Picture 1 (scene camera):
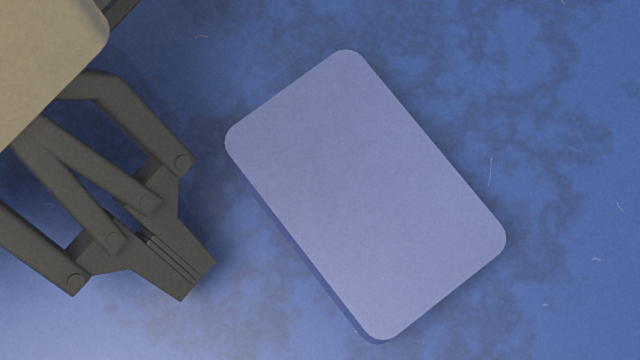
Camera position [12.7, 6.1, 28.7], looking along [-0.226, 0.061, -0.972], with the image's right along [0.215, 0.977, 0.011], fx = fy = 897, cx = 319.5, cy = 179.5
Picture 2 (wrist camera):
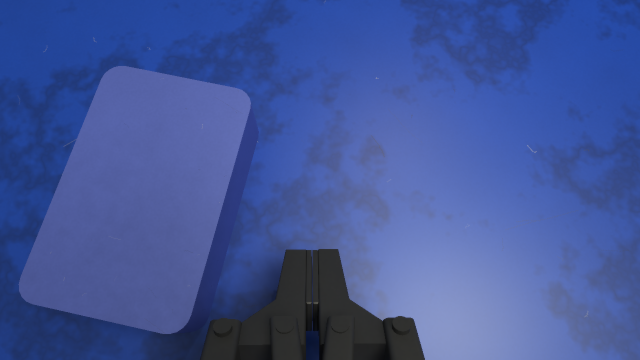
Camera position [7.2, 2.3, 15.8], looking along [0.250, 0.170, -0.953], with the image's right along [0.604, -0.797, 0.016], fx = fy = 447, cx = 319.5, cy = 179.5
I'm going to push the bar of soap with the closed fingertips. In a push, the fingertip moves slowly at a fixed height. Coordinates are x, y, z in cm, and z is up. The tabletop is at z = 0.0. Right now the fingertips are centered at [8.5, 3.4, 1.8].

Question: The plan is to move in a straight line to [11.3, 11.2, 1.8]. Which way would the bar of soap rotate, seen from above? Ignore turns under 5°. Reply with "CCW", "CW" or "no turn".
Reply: CCW
